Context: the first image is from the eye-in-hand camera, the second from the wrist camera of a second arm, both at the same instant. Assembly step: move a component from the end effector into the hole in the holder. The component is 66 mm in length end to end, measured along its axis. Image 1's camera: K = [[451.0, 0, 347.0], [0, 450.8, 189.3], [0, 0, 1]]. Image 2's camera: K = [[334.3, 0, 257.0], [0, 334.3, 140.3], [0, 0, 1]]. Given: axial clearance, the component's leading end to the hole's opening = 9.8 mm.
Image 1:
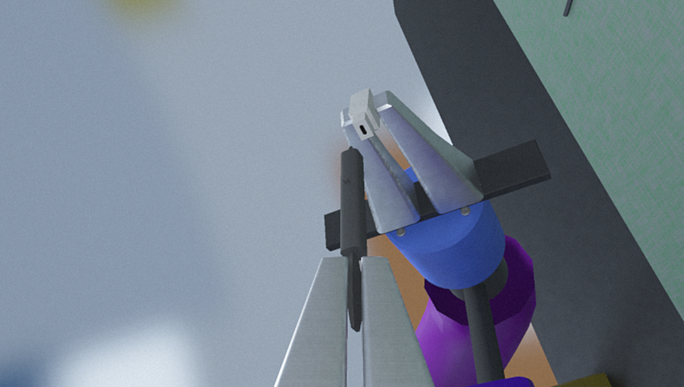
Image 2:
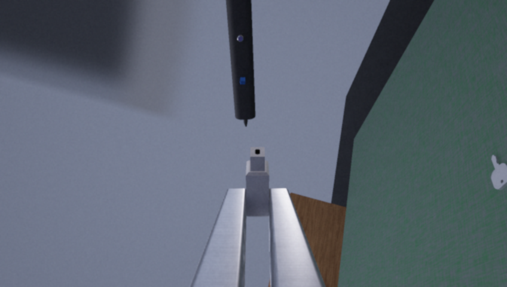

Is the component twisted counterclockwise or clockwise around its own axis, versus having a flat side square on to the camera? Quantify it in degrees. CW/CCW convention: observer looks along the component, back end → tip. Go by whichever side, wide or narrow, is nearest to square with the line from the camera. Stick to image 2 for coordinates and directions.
Unclear from this view: probably between 8° clockwise and 32° counterclockwise. I'd look again from closer, or from another side.
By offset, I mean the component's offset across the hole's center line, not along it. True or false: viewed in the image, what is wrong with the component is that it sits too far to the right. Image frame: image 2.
False
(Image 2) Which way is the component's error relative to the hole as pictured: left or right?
Left
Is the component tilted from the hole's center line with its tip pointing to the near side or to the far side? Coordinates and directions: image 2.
Far side
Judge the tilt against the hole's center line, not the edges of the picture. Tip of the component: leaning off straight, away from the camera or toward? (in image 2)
Away
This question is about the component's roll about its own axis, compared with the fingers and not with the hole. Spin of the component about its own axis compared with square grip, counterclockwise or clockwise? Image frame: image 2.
Counterclockwise
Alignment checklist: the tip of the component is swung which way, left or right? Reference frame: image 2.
right
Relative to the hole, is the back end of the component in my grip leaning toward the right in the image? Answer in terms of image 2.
No
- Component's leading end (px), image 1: (351, 147)
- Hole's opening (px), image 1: (363, 129)
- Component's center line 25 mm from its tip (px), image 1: (352, 202)
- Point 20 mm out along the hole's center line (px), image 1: (360, 159)
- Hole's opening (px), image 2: (257, 151)
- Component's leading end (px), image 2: (246, 125)
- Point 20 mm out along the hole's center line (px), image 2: (257, 95)
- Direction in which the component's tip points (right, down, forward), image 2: [0.03, 0.80, 0.60]
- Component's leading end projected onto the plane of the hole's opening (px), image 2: (246, 151)
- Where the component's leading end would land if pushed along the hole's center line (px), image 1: (353, 133)
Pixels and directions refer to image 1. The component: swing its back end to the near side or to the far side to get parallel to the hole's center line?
Near side
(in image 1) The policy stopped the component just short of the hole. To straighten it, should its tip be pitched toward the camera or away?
Its tip should be pitched away from the camera.
